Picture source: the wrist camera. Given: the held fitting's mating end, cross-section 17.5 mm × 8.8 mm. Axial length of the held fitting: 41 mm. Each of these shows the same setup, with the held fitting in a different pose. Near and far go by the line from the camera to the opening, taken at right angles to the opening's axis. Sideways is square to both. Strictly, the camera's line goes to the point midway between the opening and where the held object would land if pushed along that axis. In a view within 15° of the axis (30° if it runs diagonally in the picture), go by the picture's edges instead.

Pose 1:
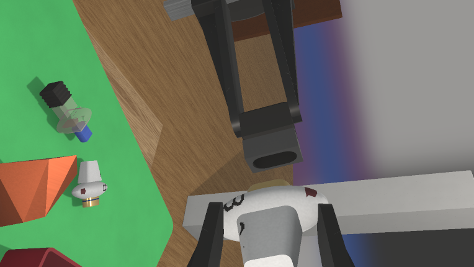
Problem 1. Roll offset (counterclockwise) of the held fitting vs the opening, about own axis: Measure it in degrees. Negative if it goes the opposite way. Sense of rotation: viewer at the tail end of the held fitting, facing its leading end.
-0.2
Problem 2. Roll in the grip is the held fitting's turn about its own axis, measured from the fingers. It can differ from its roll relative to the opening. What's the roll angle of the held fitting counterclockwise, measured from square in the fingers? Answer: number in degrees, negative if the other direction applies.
14.5
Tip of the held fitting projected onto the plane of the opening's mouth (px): (264, 162)

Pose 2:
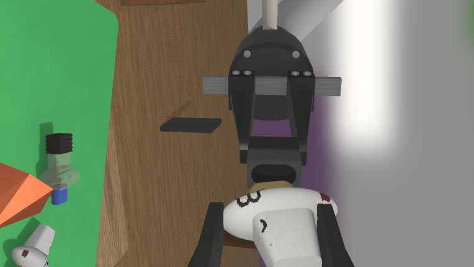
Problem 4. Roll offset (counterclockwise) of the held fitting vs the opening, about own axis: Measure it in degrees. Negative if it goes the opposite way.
1.7
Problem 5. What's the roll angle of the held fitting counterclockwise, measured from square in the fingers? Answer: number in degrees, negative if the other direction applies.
0.0
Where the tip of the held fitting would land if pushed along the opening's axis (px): (270, 179)

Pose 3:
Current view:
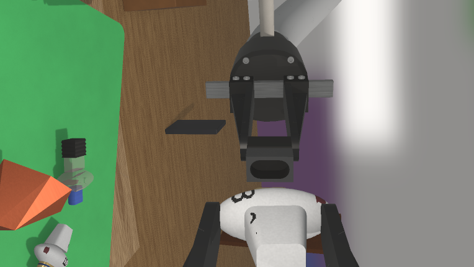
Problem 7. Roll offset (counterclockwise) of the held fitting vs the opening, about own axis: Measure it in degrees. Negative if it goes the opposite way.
0.0
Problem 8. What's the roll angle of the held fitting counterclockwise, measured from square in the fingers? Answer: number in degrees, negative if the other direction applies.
0.3
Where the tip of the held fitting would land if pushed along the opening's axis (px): (270, 160)

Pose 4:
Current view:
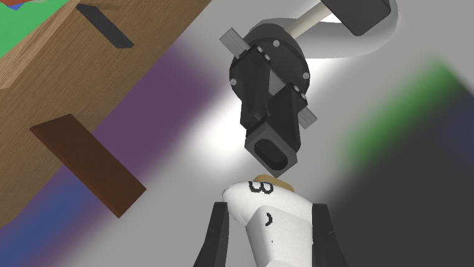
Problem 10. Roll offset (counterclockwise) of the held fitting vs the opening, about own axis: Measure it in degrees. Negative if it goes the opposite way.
19.4
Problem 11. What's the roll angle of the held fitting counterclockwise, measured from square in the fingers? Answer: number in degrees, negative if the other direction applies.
-29.4
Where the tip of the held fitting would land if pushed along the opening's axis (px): (271, 151)

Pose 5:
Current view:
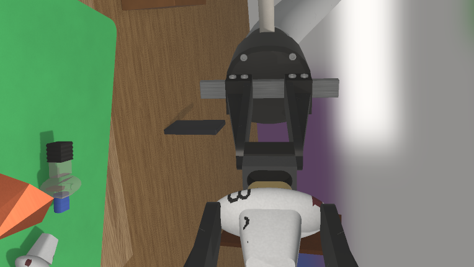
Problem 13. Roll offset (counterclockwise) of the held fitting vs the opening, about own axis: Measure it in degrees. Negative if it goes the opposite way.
0.0
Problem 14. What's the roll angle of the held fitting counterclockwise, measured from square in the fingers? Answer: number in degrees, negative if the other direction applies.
0.0
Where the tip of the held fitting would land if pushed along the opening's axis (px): (269, 181)

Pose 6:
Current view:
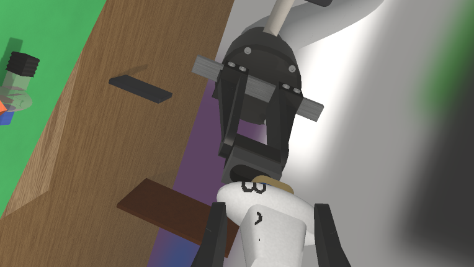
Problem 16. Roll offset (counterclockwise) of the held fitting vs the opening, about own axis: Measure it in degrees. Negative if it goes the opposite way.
-0.8
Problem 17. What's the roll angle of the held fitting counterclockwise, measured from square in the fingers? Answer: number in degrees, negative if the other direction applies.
-24.5
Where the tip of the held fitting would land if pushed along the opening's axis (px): (271, 175)

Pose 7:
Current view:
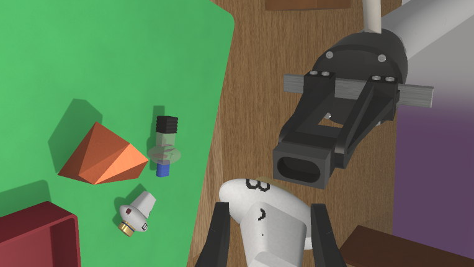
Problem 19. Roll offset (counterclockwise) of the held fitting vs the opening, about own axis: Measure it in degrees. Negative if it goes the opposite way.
-30.6
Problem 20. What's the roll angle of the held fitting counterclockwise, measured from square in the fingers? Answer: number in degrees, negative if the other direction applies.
-30.6
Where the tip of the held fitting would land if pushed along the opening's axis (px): (284, 174)

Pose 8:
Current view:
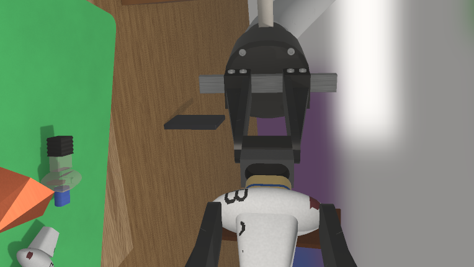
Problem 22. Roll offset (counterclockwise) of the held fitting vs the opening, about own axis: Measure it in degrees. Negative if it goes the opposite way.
0.0
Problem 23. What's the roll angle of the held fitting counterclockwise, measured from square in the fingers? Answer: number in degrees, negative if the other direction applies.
0.2
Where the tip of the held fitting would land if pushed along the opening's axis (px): (268, 170)
